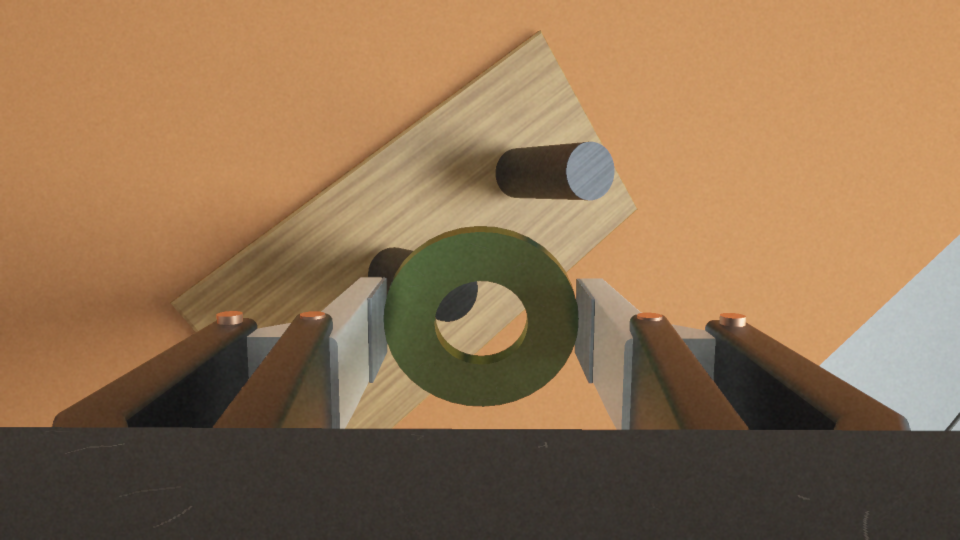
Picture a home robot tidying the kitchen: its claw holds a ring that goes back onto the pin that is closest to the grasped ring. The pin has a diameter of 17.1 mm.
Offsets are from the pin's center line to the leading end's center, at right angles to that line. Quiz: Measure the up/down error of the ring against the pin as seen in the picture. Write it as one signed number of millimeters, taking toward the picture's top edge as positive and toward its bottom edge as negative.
-3.7 mm
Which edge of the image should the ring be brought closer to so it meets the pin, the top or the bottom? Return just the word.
top
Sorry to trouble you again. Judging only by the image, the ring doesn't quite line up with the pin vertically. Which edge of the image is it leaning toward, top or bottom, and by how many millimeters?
Bottom, 3.7 mm
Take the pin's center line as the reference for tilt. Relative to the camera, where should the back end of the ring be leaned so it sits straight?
Away from the camera
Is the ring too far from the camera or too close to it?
Too far from the camera, by 4.5 mm.
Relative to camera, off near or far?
Far
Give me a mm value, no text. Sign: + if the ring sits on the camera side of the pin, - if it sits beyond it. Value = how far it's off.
-4.5
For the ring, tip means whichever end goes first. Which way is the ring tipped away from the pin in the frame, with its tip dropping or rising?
rising
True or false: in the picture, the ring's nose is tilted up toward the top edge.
True
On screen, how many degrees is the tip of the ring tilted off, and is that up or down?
25°, up
